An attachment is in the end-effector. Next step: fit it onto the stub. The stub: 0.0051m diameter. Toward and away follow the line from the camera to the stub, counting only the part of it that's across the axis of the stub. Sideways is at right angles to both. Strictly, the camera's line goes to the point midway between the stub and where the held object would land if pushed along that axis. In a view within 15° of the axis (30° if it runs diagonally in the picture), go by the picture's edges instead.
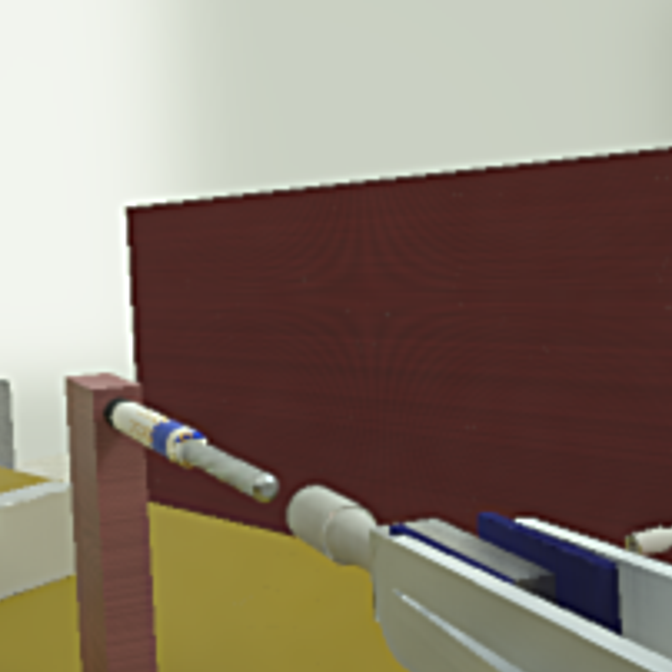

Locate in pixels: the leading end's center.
(313, 513)

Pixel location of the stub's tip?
(268, 489)

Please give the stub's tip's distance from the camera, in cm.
22.4 cm

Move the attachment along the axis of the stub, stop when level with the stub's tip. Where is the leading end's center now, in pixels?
(296, 505)

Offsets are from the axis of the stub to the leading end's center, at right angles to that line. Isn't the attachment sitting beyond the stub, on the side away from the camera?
Yes

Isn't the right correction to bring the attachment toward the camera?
Yes
